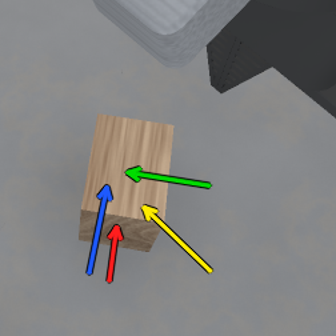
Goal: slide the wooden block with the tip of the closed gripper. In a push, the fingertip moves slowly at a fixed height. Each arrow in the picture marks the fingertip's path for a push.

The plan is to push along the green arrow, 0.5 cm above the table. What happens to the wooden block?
It slides, and turns counterclockwise by about 50° (seen from above).

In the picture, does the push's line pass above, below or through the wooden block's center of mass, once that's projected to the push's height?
Above it

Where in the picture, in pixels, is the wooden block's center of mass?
[124, 185]

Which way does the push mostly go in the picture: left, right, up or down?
left

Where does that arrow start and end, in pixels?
From [208, 185] to [128, 172]
